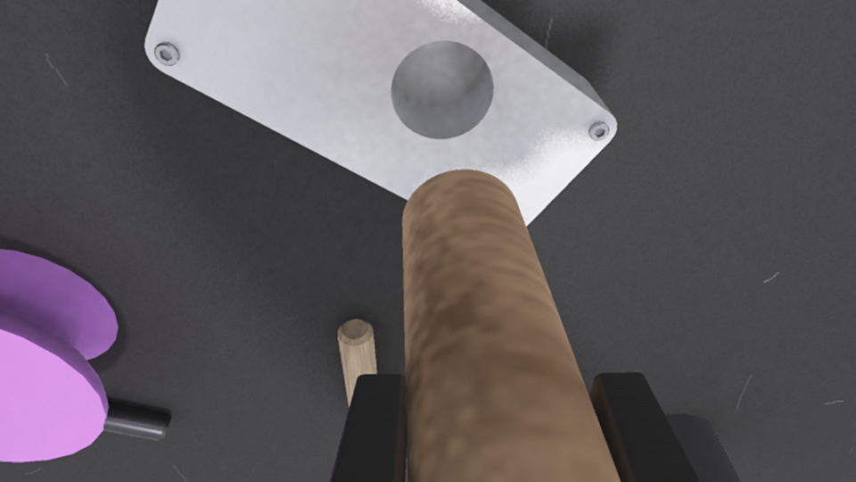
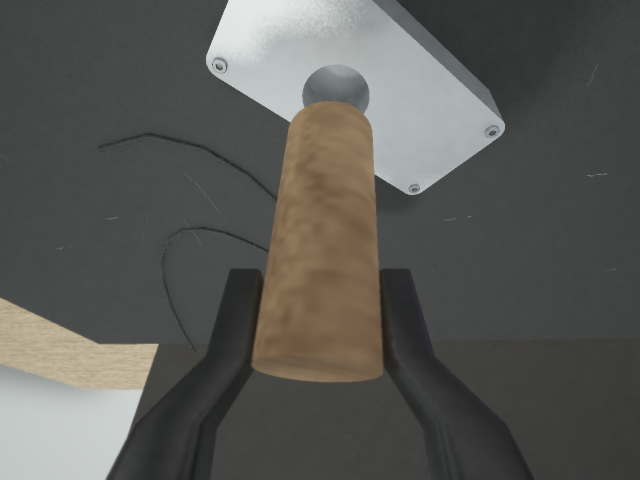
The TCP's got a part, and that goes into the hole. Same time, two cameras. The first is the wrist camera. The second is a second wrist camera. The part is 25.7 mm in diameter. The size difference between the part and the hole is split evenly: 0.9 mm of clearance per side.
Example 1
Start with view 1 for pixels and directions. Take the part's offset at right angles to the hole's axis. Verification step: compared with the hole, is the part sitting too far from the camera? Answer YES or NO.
YES
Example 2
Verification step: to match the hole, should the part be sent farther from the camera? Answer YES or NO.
NO
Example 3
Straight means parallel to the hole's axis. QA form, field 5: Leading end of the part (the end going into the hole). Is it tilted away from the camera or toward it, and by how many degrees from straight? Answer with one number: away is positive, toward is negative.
4°
